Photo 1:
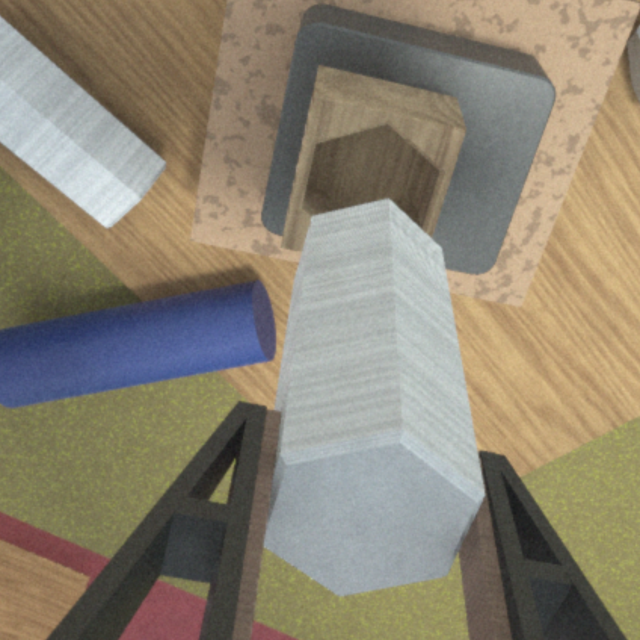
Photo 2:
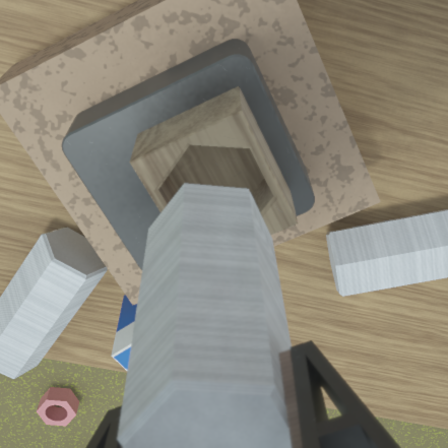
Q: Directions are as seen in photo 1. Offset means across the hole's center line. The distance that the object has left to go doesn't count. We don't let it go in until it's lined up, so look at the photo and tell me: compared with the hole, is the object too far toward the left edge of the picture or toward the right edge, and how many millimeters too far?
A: Toward the left edge, 1 mm
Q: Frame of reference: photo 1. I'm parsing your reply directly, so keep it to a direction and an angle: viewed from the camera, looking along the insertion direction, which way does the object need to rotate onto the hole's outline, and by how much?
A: counterclockwise 2°
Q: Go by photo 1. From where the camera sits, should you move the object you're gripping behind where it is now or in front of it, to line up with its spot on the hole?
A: In front
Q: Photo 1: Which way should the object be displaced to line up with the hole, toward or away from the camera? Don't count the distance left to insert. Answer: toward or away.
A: toward
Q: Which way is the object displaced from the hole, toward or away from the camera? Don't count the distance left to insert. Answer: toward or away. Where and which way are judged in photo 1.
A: away
